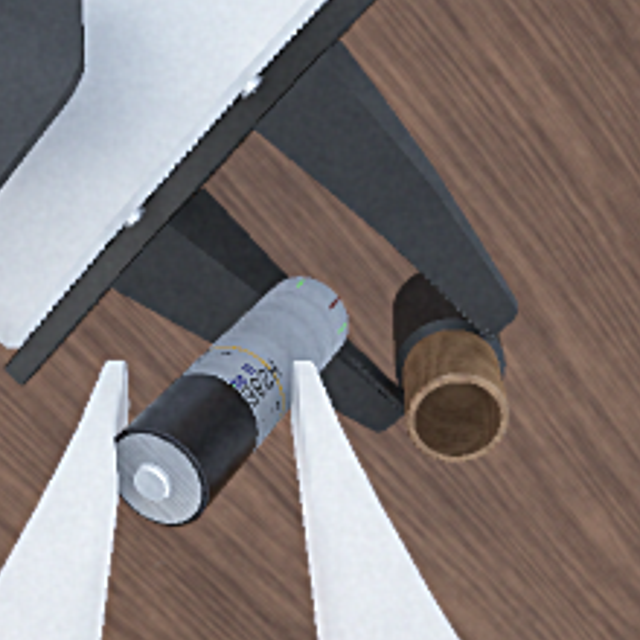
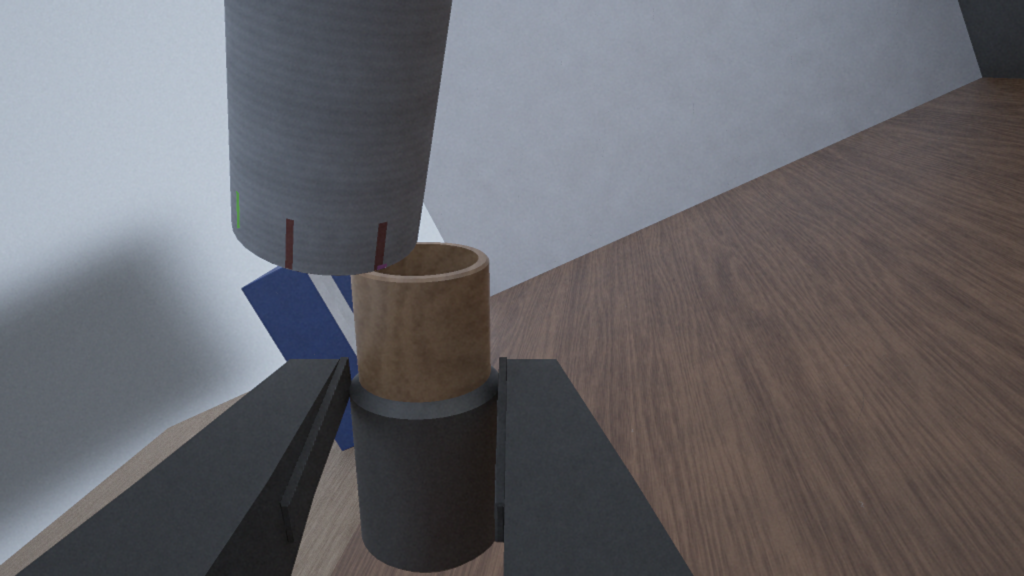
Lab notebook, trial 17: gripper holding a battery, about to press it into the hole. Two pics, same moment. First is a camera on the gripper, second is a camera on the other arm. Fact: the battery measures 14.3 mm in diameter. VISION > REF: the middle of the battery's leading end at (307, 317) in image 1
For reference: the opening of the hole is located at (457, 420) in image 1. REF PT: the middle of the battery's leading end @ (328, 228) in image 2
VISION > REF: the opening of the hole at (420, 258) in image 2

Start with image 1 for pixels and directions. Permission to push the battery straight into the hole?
No. Swing the battery's back end 19° to the right and 3° further from the camera, pivoting on its tip. Move the battery 25.3 mm to the right and 29.4 mm further from the camera. Then slide it straight in.
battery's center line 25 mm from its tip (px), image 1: (241, 387)
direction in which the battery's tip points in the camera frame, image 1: [0.45, -0.46, 0.77]
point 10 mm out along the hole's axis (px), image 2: (417, 187)
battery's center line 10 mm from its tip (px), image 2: (335, 108)
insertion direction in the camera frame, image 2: [0.00, 0.95, 0.32]
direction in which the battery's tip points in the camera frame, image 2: [-0.20, 0.81, 0.55]
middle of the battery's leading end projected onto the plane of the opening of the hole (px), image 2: (341, 382)
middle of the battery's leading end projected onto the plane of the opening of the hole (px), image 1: (310, 281)
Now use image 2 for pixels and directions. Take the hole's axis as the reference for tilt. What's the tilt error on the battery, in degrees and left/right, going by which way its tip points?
8° left
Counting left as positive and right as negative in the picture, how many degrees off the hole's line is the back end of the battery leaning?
-8°
